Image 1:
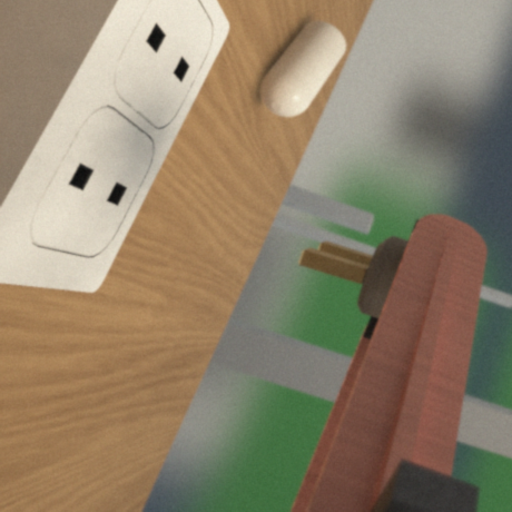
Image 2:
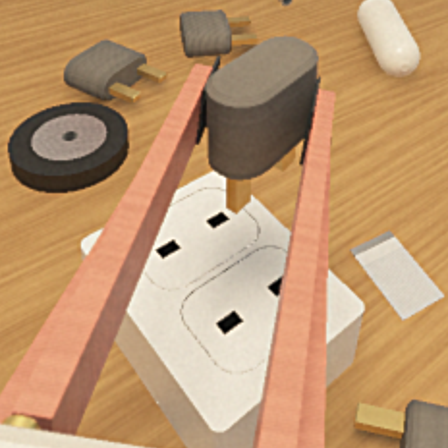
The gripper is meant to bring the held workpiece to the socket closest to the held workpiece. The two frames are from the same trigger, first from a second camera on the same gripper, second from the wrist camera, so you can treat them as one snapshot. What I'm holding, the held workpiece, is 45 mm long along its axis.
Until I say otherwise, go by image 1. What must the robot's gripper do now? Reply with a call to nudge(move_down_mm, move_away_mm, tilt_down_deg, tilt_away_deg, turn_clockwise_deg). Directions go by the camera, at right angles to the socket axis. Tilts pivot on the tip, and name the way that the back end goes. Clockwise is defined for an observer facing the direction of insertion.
nudge(1.8, -0.7, 2, 1, 13)
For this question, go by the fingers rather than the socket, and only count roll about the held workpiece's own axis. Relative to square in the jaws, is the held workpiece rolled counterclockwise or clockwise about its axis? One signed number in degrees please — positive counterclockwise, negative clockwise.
-29
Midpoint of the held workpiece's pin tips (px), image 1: (312, 251)
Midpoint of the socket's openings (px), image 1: (100, 186)
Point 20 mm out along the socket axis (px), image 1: (177, 212)
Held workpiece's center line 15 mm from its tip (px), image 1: (365, 268)
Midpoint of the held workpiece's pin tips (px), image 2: (262, 184)
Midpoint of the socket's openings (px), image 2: (255, 303)
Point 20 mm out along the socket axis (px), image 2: (258, 265)
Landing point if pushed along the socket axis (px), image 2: (253, 298)
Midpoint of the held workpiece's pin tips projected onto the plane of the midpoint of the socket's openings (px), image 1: (104, 179)
